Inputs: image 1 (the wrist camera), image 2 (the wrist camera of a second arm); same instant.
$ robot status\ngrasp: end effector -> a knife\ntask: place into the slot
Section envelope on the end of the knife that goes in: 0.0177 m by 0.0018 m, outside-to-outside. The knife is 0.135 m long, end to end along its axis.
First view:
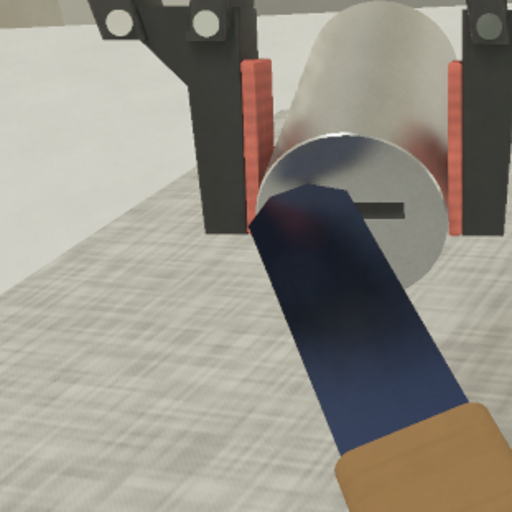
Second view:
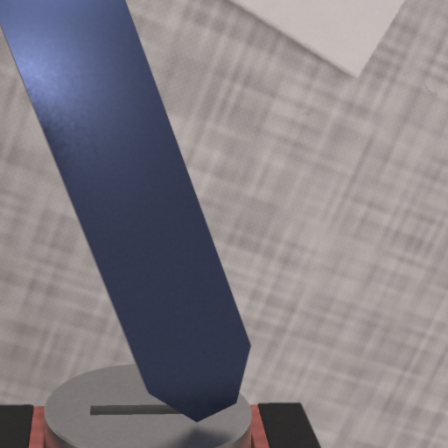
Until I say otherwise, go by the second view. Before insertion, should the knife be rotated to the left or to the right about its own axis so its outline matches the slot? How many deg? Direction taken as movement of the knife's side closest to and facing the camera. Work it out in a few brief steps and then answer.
Across its tip, its midline runs from (195, 421) to (235, 402)
Matched to the slot, that would run from (194, 419) to (236, 404)
So it's rolled about 12° to the right
Answer: 12 deg left
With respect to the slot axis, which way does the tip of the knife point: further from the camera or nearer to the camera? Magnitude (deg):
3 deg further
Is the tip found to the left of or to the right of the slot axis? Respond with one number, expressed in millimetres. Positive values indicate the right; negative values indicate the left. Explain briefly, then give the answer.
Tip at (215, 411), slot at (148, 409)
Gap along the axis ≈ 1.8 mm
Pushed straight in, it lands at (215, 422)
Its miss has a component of 67.1 px to the right
Scale that way ≈ 6.24 px/mm
Offset = 67.1 / 6.24 = 10.8 mm
Answer: 10.8
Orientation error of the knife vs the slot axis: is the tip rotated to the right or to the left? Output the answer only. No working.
right
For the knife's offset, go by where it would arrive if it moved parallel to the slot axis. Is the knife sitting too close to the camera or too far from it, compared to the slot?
Too close
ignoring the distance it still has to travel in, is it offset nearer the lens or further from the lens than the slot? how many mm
nearer the lens, 3.4 mm
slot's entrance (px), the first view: (350, 210)
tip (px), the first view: (289, 192)
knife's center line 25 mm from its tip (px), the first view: (322, 259)
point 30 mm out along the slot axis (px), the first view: (330, 301)
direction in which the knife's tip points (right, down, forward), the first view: [-0.37, -0.49, 0.79]
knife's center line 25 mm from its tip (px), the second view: (160, 268)
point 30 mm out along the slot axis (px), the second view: (148, 231)
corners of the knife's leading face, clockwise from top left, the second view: (194, 420), (234, 401), (236, 403), (196, 422)
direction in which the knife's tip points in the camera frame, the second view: [0.36, 0.92, 0.17]
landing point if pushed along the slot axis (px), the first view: (291, 187)
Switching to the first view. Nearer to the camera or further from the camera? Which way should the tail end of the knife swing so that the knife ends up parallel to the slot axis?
further
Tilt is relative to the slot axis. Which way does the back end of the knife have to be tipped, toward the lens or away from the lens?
Away from the lens
